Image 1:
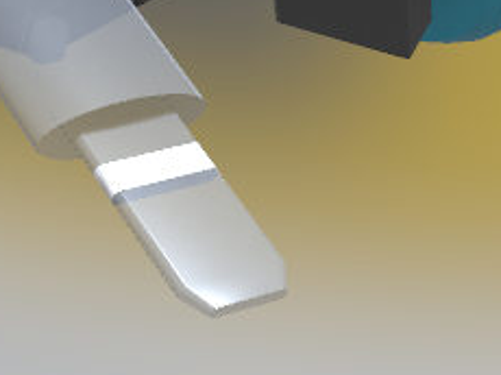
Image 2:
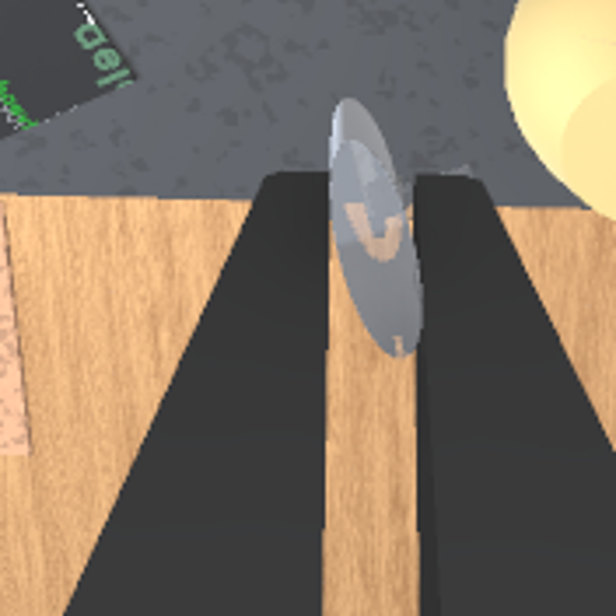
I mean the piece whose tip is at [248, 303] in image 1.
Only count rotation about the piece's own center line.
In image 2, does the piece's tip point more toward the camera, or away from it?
away
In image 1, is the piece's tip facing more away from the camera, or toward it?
toward
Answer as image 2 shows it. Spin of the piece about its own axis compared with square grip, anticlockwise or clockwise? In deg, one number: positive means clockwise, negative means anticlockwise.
-16.7
